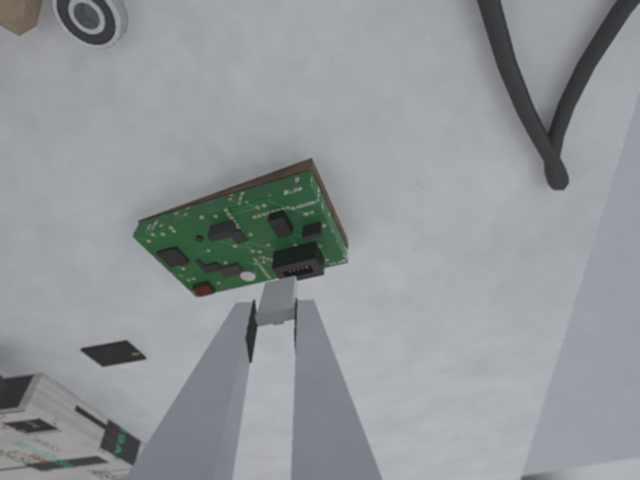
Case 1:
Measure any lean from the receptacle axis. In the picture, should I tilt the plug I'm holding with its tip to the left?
Yes

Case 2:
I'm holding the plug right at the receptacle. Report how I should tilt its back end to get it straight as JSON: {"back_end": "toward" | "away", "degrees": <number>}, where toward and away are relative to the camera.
{"back_end": "away", "degrees": 22}

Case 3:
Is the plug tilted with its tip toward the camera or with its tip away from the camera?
It's tilted 22° with its tip away from the camera.

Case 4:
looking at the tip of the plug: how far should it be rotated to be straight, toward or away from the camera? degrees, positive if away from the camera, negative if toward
-22°

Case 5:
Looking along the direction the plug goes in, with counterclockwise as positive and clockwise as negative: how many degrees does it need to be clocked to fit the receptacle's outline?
6°

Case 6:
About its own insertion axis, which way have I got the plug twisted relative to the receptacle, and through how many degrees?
Clockwise, through 6 degrees.

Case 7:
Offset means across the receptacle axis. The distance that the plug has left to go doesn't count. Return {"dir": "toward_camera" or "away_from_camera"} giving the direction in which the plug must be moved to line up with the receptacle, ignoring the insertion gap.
{"dir": "away_from_camera"}

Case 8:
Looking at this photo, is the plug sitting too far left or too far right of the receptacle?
It's sitting too far left.

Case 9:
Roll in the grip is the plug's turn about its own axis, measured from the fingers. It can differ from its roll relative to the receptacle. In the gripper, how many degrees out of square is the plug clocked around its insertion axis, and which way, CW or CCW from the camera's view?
13° CCW

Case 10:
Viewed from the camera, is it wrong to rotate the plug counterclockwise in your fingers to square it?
Yes
